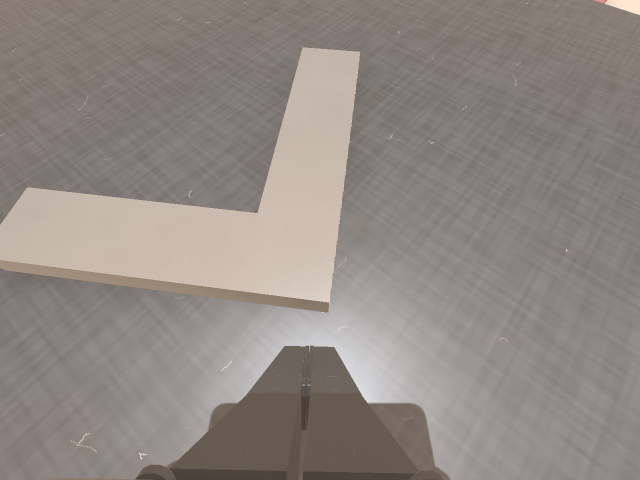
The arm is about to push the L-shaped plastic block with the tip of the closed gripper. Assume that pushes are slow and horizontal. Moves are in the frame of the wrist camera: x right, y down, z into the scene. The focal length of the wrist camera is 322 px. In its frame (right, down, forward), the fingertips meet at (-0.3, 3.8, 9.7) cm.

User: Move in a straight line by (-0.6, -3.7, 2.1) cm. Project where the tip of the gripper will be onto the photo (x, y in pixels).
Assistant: (294, 240)

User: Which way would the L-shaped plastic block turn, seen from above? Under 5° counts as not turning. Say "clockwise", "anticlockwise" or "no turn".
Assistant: anticlockwise
